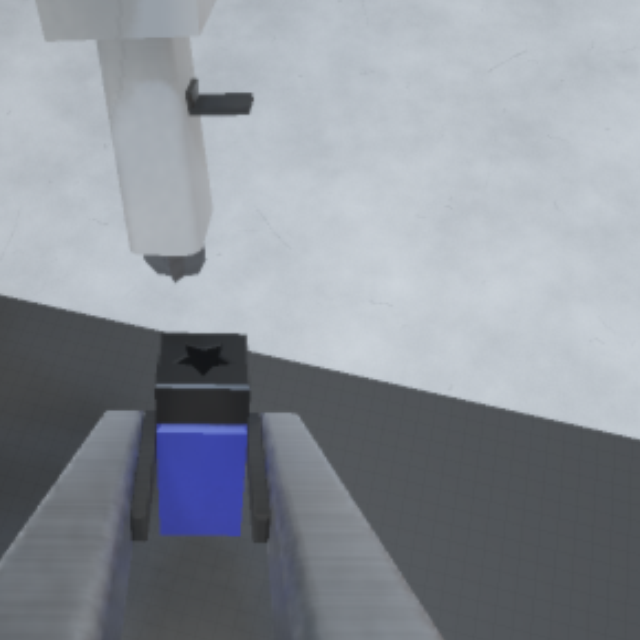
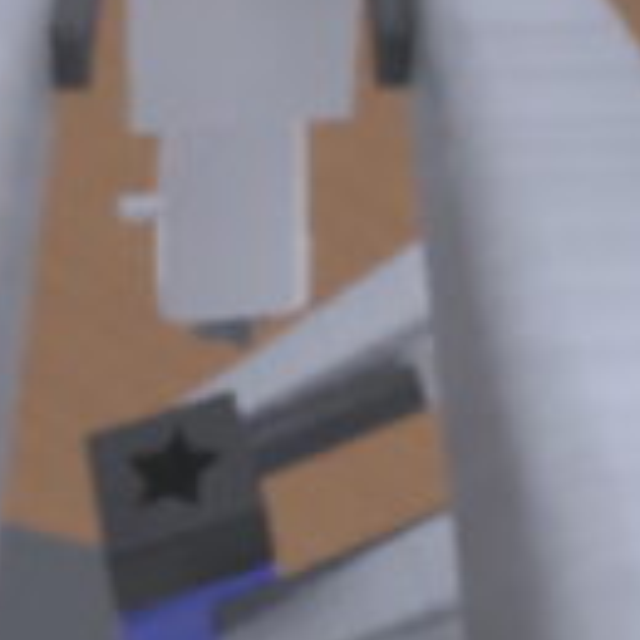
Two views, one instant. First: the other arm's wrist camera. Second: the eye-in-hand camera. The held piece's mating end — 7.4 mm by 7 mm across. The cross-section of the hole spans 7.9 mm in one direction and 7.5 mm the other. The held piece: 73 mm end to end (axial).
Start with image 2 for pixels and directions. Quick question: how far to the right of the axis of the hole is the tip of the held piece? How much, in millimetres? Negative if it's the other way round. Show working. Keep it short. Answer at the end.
Tip at (230,324), hole at (172,469)
Gap along the axis ≈ 17.2 mm
Pushed straight in, it lands at (256,474)
Its miss has a component of 81.7 px right
Scale that way ≈ 12.09 px/mm
Offset = 81.7 / 12.09 = 6.8 mm
Answer: 6.8

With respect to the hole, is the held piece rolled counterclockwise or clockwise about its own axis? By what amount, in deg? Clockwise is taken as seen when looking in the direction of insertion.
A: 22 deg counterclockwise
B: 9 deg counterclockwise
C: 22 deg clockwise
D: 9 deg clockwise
D

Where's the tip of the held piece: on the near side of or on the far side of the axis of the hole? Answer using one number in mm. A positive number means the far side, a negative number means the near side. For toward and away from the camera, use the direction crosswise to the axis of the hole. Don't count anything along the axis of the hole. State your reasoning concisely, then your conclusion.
Image 2: tip at (230,324), hole at (172,469)
Image 1: tip at (179,270), hole at (203,357)
Let g be the gap along the axis, d the offset away from image 2's camera, and s the offset to the right in image 2
s ≈ 6.8 mm
In image 2 it looks 8.8 mm out along the axis: 0.64 g + 0.77 d - 0.03 s = 8.8
In image 1 it looks 10.3 mm out along the axis: 0.82 g - 0.03 d - 0.57 s = 10.3
Solving: g = 17.2 mm, d = -2.6 mm
Answer: -2.6

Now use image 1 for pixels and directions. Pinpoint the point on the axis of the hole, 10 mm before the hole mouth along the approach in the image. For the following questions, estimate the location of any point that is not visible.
(204,296)

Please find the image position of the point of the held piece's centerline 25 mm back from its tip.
(145,46)

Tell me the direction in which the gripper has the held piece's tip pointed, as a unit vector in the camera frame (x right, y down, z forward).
[0.07, 0.71, 0.70]

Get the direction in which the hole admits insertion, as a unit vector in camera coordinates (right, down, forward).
[-0.04, 0.78, 0.62]

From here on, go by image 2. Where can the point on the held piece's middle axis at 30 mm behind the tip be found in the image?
(234,34)

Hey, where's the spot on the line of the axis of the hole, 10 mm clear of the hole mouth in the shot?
(155,384)

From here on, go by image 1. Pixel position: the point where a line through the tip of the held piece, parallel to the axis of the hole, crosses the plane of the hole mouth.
(179,384)

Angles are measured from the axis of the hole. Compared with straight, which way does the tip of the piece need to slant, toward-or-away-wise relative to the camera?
Toward the camera

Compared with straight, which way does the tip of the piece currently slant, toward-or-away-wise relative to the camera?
Away from the camera
